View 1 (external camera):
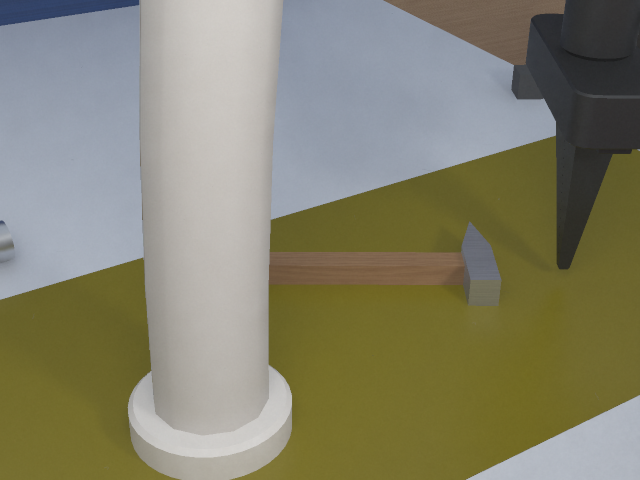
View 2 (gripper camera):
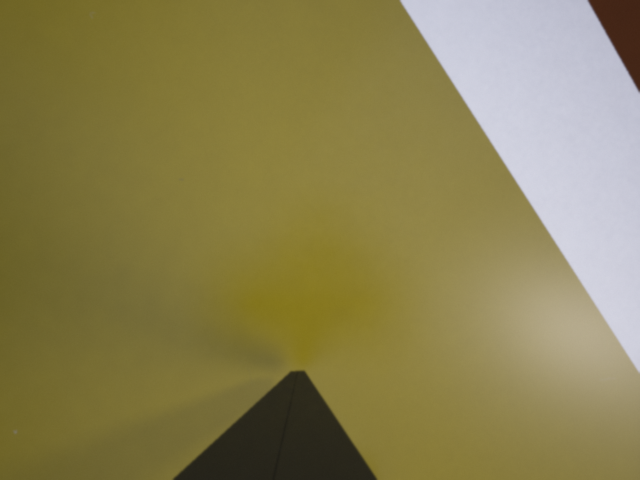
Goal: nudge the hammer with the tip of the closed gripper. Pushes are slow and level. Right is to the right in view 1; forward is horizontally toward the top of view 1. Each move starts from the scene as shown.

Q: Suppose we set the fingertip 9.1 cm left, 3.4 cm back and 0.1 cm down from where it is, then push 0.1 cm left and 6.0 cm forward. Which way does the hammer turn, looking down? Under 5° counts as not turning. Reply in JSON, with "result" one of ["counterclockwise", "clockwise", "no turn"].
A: {"result": "clockwise"}

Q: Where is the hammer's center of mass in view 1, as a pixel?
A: (457, 267)

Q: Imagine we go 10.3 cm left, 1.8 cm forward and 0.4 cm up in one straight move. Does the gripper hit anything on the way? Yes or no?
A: Yes

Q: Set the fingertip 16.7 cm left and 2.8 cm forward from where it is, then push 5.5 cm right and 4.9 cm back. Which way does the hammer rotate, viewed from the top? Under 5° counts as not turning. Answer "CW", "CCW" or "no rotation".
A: CCW

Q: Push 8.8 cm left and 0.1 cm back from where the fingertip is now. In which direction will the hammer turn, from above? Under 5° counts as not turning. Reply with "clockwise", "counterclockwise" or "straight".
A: straight
